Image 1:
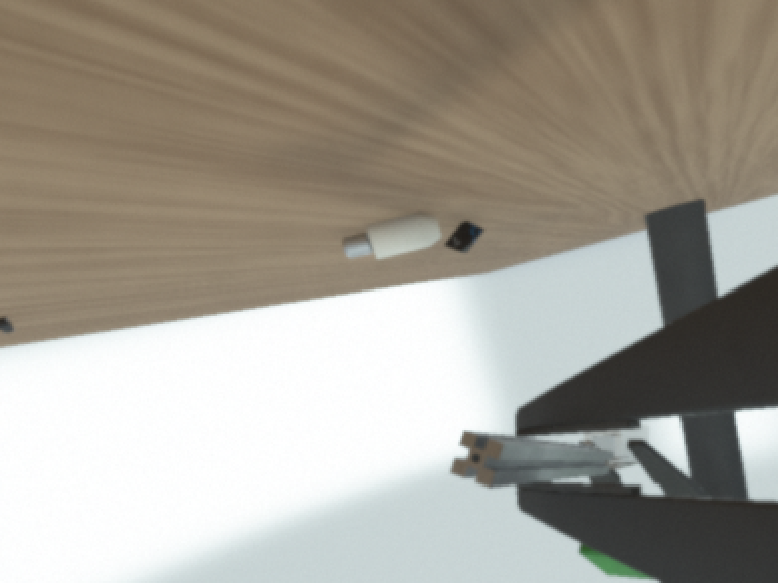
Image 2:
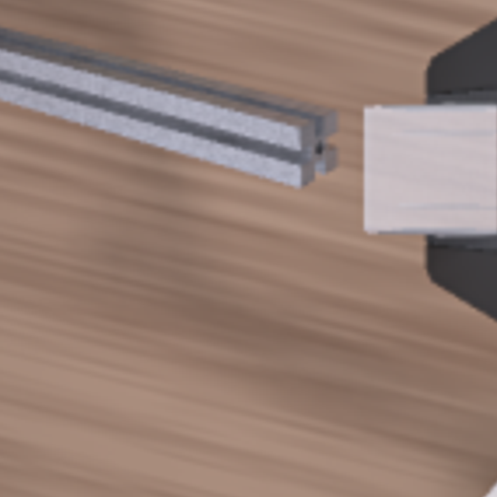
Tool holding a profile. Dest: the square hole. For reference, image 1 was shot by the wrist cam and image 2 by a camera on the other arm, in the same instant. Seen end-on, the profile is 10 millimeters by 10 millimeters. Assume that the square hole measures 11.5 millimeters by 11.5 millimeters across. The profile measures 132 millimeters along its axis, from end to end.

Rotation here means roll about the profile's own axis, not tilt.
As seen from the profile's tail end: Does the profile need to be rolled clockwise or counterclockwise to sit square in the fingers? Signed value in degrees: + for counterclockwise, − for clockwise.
20
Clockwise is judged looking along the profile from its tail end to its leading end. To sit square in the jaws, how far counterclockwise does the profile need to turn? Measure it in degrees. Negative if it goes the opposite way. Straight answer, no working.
20
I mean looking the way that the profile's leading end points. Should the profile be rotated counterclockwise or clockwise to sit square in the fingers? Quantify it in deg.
counterclockwise, 20°
